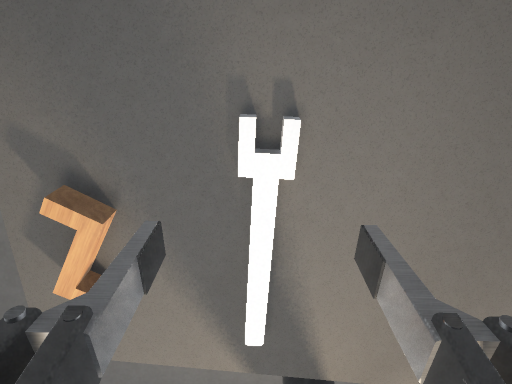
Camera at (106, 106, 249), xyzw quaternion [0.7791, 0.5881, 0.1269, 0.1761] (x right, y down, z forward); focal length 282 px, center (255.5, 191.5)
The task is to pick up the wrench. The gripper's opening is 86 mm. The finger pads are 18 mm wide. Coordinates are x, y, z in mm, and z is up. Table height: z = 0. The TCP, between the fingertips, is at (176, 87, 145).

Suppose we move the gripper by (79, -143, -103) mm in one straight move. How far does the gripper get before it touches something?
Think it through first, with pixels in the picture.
Path of the gripper's tip: (260, 240) to (137, 278)
Height above the table: 145 mm to 42 mm
Nothing is in the way.
Answer: All the way
